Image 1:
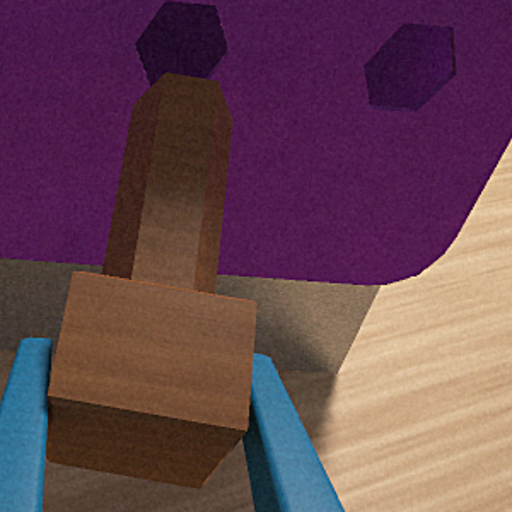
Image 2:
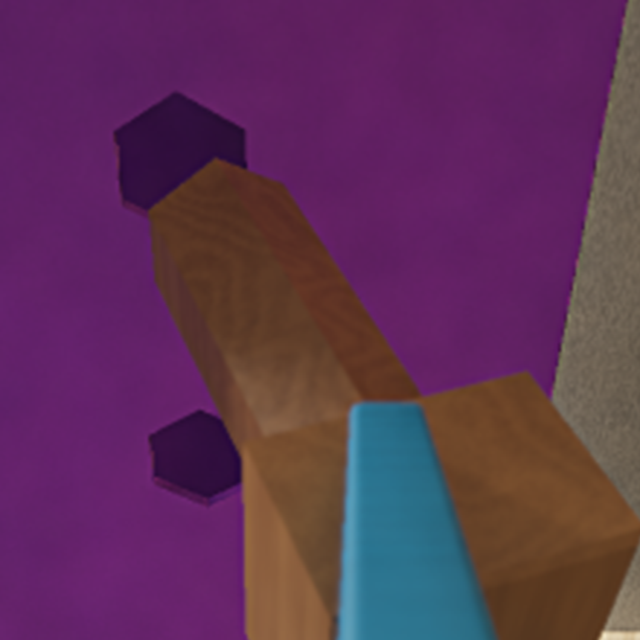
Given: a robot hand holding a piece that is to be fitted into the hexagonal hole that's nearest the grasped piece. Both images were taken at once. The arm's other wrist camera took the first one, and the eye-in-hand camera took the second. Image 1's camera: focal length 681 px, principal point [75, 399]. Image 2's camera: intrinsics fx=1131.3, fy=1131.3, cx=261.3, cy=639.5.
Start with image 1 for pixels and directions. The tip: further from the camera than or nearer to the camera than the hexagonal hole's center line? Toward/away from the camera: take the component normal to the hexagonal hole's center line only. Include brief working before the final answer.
Image 1: tip at [183, 108], hexagonal hole at [182, 49]
Image 2: tip at [215, 228], hexagonal hole at [181, 168]
Let g be the gap along the axis, d the offset away from image 1's camera, and s the offset to the right in image 1
s ≈ -2.6 mm
In image 1 it looks 11.5 mm out along the axis: 0.35 g + 0.94 d + 0.02 s = 11.5
In image 2 it looks 6.8 mm out along the axis: 0.41 g - 0.54 d - 0.73 s = 6.8
Solving: g = 18.9 mm, d = 5.3 mm
So: Further
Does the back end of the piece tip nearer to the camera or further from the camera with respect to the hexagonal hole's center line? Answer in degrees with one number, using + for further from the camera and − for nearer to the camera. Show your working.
Tip at [183, 108]
50 mm back along its center line: [155, 298]
If it were straight, that would be at [210, 233]
The difference has a component of 60.4 px further from the camera
At about 4.48 px/mm, that's 60.4 / 4.48 = 13.5 mm
Its back end leans asin(13.5 / 50) = 16° that way, so its tip points nearer to the camera
So: 16
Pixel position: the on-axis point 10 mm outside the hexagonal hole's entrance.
[186, 65]
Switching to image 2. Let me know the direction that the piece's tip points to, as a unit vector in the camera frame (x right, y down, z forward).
[-0.34, -0.76, 0.56]
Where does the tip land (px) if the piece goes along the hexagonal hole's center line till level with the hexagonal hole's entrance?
[220, 169]
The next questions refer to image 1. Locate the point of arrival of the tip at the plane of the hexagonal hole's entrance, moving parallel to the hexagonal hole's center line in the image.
[176, 75]
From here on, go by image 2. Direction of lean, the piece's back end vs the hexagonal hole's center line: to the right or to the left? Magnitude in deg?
22° right
